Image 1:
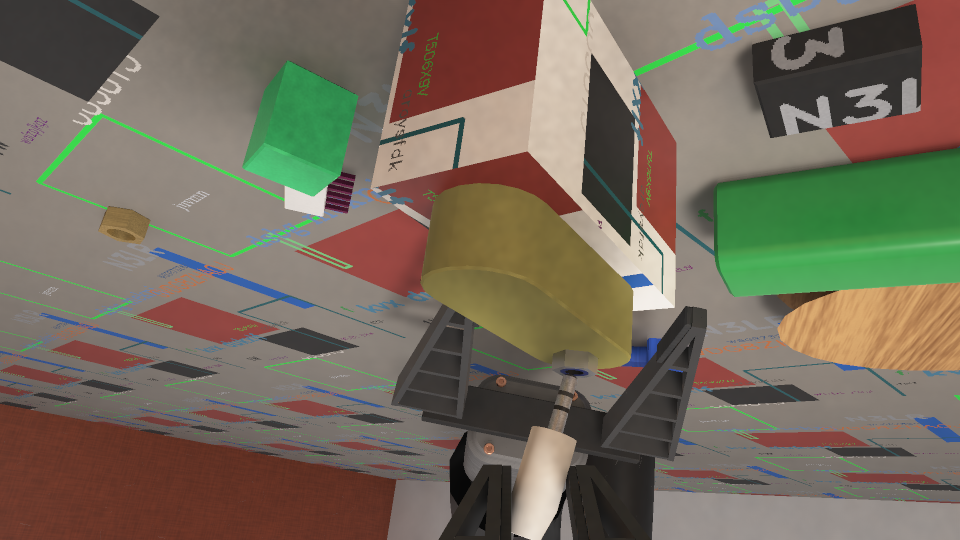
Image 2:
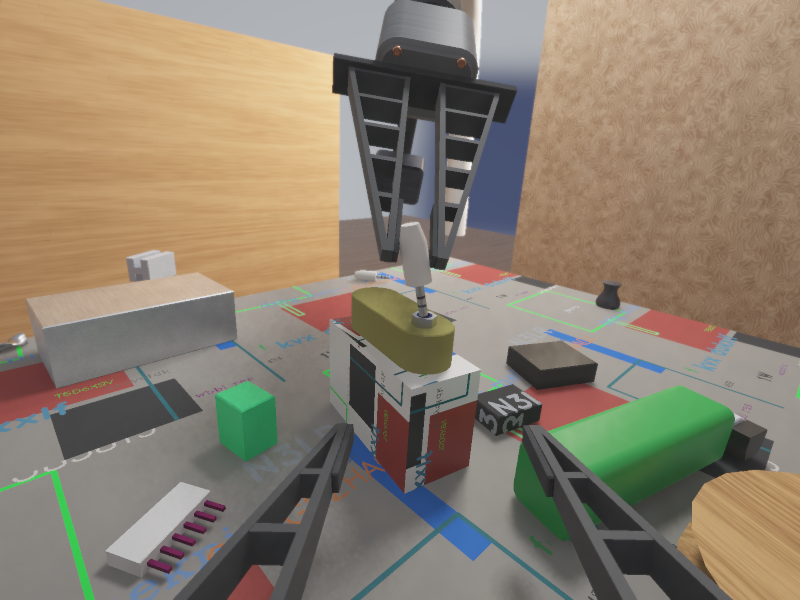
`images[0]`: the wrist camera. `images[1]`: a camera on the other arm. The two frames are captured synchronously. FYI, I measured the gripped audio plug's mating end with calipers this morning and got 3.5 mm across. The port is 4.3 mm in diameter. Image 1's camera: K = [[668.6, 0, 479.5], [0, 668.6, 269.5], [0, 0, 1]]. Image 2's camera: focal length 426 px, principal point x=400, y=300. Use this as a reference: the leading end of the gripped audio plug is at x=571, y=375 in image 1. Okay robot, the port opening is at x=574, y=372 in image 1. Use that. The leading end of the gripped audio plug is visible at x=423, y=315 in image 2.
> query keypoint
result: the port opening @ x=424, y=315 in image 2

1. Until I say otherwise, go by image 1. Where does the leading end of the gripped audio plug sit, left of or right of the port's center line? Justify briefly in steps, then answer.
Tip at x=571, y=375, port at x=574, y=372
Gap along the axis ≈ 0.4 mm
Pushed straight in, it lands at x=571, y=374
Its miss has a component of 2.9 px left
Scale that way ≈ 4.4 px/mm
Offset = 2.9 / 4.4 = 0.7 mm
Answer: Left
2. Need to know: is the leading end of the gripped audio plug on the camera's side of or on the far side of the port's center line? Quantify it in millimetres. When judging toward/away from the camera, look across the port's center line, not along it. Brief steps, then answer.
Image 1: tip at x=571, y=375, port at x=574, y=372
Image 2: tip at x=423, y=315, port at x=424, y=315
Let g be the gap along the axis, d the offset away from image 1's camera, and s the offset to the right in image 1
s ≈ -0.7 mm
In image 1 it looks 0.9 mm out along the axis: 0.97 g + 0.25 d = 0.9
In image 2 it looks -0.3 mm out along the axis: 0.93 g - 0.35 d + 0.06 s = -0.3
Solving: g = 0.4 mm, d = 1.9 mm
Answer: Far side, 1.9 mm
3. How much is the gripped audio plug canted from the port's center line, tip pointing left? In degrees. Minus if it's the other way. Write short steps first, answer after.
Tip at x=571, y=375
30 mm back along its center line: x=533, y=506
If it were straight, that would be at x=561, y=512
The difference has a component of 29.2 px left
At about 4.69 px/mm, that's 29.2 / 4.69 = 6.2 mm
Its back end leans asin(6.2 / 30) = 12° that way, so its tip points right
Answer: -12
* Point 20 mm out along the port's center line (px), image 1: x=568, y=462
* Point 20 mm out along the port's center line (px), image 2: x=428, y=266
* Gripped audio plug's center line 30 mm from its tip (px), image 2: x=412, y=241
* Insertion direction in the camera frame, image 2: [-0.05, 0.94, 0.33]
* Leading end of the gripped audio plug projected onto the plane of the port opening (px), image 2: x=423, y=316
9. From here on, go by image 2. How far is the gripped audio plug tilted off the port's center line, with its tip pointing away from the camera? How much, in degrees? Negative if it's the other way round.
2
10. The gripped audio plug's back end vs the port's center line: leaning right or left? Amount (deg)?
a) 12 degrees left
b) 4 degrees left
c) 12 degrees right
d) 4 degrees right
a
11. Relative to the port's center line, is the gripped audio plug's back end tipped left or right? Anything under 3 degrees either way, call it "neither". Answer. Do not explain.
Left
